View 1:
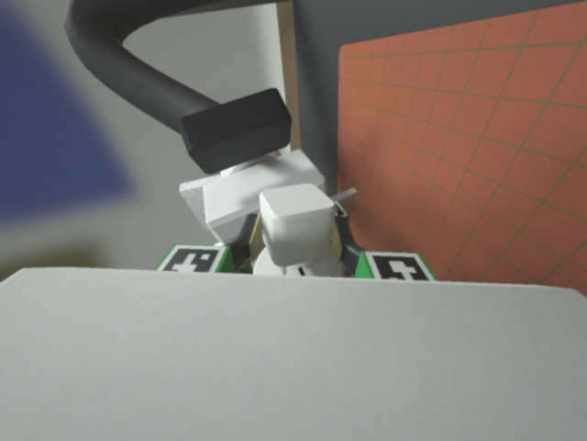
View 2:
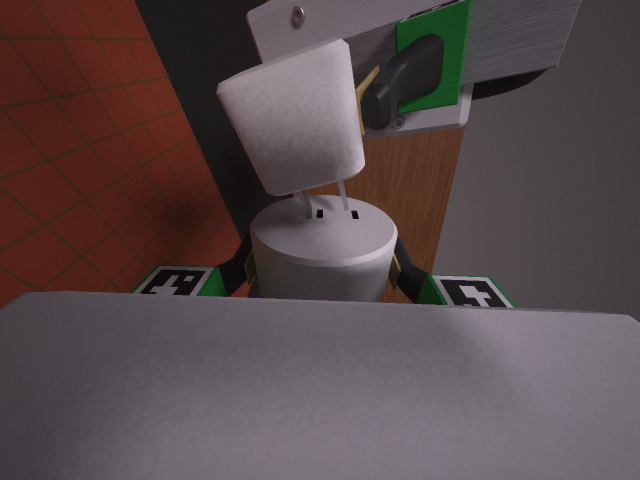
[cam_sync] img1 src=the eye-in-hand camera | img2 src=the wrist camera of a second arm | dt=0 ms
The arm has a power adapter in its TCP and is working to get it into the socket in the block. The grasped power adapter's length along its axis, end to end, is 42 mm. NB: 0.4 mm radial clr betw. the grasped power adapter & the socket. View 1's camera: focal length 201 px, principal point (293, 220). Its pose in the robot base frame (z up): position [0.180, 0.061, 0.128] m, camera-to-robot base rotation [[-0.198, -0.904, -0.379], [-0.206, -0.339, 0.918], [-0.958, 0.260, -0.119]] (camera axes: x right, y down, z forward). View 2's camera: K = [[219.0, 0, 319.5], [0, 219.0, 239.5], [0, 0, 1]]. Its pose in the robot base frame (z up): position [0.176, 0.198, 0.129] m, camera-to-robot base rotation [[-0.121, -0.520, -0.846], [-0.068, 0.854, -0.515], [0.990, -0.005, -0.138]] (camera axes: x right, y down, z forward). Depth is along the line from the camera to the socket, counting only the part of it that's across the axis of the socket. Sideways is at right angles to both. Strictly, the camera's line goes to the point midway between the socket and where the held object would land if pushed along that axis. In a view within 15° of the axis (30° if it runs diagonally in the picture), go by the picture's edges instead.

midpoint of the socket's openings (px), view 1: (291, 277)
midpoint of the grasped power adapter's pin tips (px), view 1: (294, 268)
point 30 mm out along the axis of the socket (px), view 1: (277, 248)
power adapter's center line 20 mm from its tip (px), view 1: (295, 238)
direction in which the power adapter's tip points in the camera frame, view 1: [-0.02, 0.83, 0.56]
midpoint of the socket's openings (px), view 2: (337, 214)
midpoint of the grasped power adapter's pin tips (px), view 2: (327, 209)
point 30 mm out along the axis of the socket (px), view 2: (343, 119)
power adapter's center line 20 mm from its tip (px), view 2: (310, 154)
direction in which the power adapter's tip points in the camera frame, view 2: [0.27, 0.70, 0.66]
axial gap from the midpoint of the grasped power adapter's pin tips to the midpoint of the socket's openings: 3 mm
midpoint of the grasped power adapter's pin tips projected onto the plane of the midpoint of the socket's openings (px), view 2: (327, 217)
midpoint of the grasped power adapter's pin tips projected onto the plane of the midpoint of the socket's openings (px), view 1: (295, 270)
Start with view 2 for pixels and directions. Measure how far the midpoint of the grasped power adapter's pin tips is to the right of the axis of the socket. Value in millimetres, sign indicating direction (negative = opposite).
-3
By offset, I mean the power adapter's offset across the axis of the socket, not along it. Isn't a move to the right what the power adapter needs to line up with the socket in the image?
Yes
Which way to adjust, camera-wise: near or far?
Far.
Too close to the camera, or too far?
Too close.
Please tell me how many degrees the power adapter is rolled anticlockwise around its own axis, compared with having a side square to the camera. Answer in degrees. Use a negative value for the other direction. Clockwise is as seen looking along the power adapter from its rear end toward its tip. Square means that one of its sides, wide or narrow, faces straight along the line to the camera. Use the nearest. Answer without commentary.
-7
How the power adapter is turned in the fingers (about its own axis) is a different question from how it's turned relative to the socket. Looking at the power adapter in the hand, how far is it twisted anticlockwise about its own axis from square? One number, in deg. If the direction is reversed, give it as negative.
23
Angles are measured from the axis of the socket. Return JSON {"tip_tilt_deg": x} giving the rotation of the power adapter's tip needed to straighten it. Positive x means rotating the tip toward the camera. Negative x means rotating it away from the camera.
{"tip_tilt_deg": 13}
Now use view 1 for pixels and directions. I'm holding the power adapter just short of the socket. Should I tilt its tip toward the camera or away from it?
Away from the camera.
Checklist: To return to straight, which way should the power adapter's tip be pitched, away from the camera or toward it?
The tip should be pitched 12° away from the camera.
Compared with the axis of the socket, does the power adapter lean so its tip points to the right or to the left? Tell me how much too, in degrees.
16 degrees left
